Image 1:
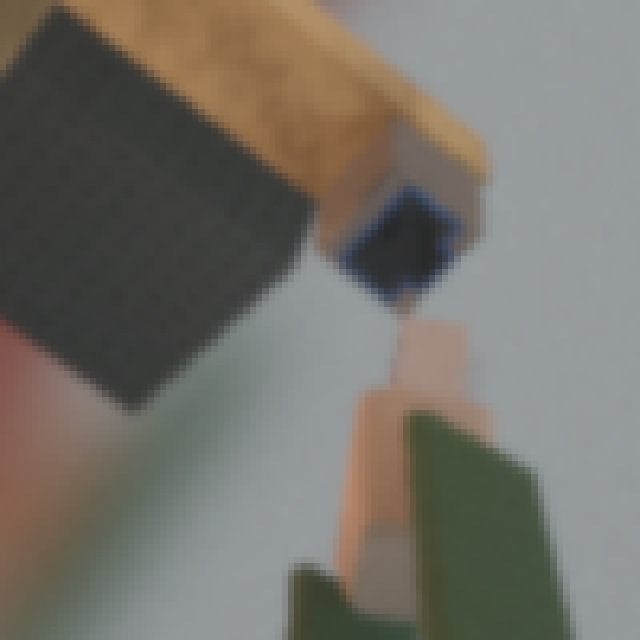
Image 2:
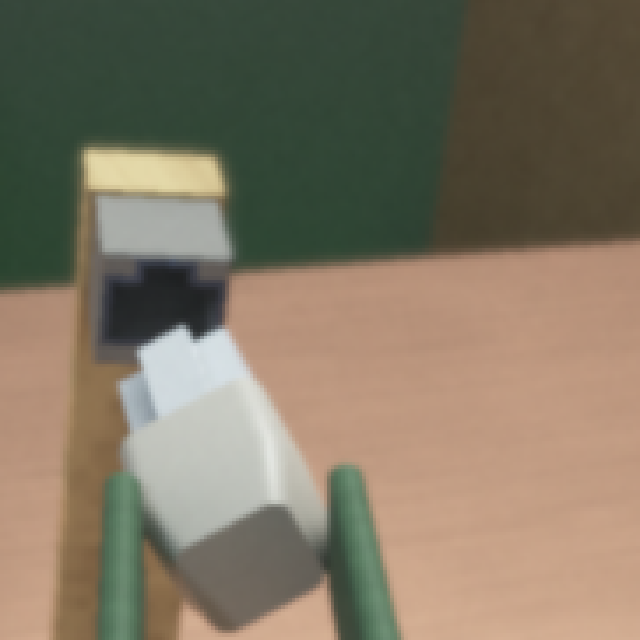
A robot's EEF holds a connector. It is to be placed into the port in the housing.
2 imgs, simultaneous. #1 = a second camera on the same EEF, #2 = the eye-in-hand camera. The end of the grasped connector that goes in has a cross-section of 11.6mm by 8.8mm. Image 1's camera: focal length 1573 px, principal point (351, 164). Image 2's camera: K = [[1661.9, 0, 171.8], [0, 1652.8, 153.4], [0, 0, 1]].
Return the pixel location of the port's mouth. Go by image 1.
(398, 244)
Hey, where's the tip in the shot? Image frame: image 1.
(425, 366)
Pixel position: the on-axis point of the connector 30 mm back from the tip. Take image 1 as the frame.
(412, 557)
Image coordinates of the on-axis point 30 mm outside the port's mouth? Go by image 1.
(396, 373)
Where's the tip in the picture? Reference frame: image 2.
(185, 379)
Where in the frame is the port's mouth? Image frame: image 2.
(162, 312)
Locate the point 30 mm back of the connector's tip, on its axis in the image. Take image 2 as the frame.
(245, 553)
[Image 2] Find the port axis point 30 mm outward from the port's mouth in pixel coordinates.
(186, 448)
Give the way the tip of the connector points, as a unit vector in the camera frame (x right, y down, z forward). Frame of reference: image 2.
[-0.15, -0.34, 0.93]
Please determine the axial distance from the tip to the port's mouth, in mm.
23.7 mm
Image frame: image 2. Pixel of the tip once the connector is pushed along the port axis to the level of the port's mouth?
(167, 279)
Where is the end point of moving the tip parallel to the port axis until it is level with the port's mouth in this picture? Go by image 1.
(424, 266)
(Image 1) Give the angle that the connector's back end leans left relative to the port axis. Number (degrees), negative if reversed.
3
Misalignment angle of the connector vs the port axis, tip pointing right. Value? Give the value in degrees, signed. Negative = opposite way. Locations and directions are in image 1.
3
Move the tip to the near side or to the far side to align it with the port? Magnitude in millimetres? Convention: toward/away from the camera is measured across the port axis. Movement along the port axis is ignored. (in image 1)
Near side, 2.8 mm
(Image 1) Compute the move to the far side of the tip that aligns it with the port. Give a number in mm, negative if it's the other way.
-2.8
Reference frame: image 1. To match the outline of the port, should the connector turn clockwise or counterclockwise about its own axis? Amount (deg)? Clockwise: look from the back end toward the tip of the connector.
Clockwise, 32 degrees
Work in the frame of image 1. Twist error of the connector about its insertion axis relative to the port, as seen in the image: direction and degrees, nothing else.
counterclockwise 32°
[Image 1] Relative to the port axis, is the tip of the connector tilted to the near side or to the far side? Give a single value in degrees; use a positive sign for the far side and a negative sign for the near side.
-3
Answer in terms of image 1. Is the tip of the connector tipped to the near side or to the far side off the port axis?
Near side
